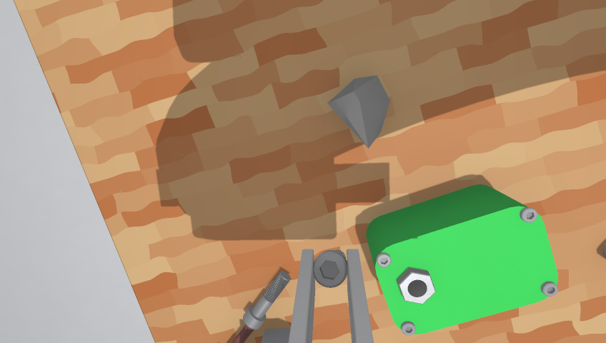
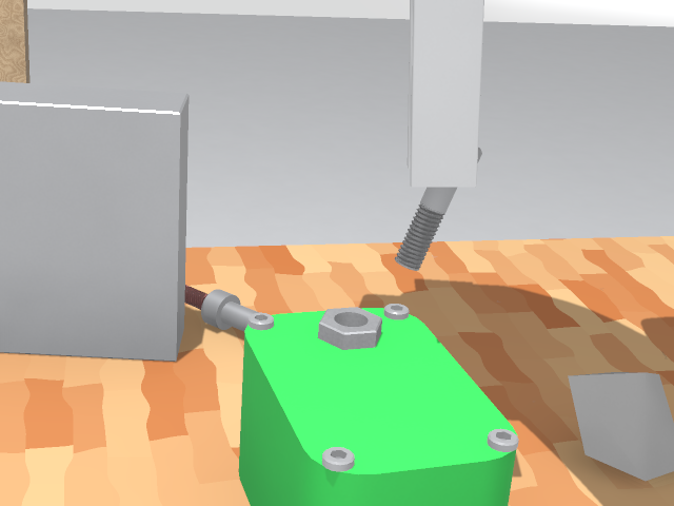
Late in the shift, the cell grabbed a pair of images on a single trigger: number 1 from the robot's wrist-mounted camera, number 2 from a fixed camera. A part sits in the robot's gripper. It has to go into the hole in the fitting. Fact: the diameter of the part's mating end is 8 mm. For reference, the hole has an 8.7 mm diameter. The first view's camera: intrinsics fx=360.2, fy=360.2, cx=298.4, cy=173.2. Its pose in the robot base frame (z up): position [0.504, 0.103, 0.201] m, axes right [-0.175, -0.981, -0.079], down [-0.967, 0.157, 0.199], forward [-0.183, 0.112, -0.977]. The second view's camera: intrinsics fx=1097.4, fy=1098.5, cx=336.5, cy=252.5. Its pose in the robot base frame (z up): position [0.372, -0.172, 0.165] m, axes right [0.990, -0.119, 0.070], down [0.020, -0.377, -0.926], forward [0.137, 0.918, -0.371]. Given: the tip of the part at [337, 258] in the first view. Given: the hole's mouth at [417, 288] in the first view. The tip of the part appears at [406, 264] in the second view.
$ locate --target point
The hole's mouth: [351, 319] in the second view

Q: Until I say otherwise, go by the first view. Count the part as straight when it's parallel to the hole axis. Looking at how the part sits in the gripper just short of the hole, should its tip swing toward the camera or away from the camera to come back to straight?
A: Its tip should swing 19° toward the camera.
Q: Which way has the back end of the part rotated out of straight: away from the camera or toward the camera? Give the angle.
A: Toward the camera, 19°
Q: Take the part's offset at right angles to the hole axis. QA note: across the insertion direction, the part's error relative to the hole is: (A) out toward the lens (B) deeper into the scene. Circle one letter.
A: A
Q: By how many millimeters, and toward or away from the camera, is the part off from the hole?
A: 24 mm toward the camera.
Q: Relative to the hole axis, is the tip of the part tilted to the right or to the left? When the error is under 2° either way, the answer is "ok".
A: ok
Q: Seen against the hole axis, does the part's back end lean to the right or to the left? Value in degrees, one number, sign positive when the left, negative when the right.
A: 0
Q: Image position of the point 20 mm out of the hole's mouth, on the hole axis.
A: [429, 314]
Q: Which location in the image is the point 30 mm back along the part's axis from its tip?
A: [331, 266]
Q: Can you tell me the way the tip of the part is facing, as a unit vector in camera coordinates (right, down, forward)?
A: [0.18, 0.12, 0.98]
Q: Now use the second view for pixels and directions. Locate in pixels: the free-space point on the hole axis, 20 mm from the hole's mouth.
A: [357, 246]
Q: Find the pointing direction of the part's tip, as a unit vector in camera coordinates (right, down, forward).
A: [-0.39, 0.88, 0.26]
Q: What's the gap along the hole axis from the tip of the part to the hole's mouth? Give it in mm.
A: 1 mm
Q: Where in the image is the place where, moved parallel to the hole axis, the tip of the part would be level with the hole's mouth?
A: [406, 269]
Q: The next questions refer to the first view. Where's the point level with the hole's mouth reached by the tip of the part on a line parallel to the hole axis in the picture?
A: [337, 257]
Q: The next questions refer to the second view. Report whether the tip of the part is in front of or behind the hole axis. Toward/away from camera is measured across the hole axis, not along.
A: behind
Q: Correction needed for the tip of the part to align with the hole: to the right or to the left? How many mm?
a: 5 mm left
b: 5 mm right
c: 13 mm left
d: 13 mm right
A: c
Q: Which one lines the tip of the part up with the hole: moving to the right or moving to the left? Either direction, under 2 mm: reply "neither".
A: left
